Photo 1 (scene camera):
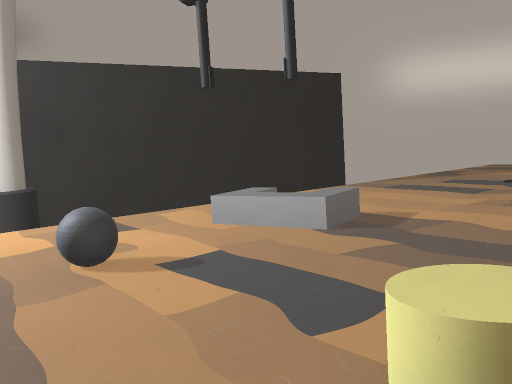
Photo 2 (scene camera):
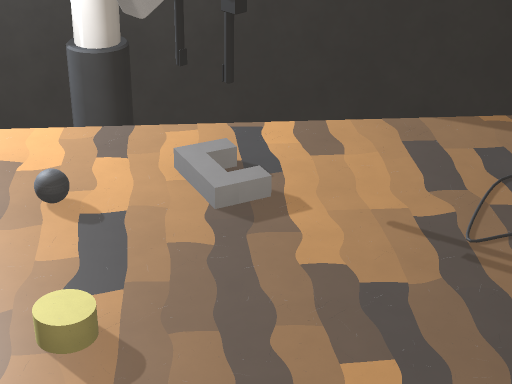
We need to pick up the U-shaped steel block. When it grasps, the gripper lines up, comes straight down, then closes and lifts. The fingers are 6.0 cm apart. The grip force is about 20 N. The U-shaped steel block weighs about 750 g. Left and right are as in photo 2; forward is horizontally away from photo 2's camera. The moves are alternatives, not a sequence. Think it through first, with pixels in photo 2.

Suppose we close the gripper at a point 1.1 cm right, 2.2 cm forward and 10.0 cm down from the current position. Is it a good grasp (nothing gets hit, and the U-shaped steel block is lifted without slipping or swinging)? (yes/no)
Open fingertips: (198, 149) and (237, 167)
Their height above the table: 0.8 cm
Way in: clear.
The fingers overlap it by 1.5 cm from their tips.
Width at the pads: 2.8 cm
Once gripped, the pads press on it about 15° from head-on.
Weight: about 750 g
Center of mass: (216, 172), 4.2 cm horizontally from the middle of where it's gripped
That's more twist than the pads can resist.
Answer: no

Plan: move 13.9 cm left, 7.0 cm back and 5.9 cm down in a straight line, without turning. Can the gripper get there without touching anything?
Path of the gripper's tip: (204, 72) to (48, 156)
Height above the table: 10.8 cm to 4.9 cm
Nothing is in the way.
Answer: Yes

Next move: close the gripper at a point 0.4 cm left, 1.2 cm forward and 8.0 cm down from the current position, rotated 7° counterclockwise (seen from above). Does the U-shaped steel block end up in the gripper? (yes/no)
Open fingertips: (180, 136) and (224, 151)
Their height above the table: 2.8 cm
Way in: clear.
Between the pads: nothing. They close 0.6 cm short of it.
Answer: no

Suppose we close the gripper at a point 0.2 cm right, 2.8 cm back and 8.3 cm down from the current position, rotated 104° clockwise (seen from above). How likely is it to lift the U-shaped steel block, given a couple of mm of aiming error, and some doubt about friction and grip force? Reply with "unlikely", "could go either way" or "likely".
Open fingertips: (178, 170) and (232, 157)
Their height above the table: 2.5 cm
Way in: clear.
Between the pads: nothing. They close 0.2 cm short of it.
Answer: unlikely

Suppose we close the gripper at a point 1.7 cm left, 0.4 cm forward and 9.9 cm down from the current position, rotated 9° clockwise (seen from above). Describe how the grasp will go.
Open fingertips: (174, 153) and (205, 174)
Their height above the table: 0.9 cm
Way in: a finger hits the U-shaped steel block at (209, 161).
Answer: A finger hits the U-shaped steel block on the way in.
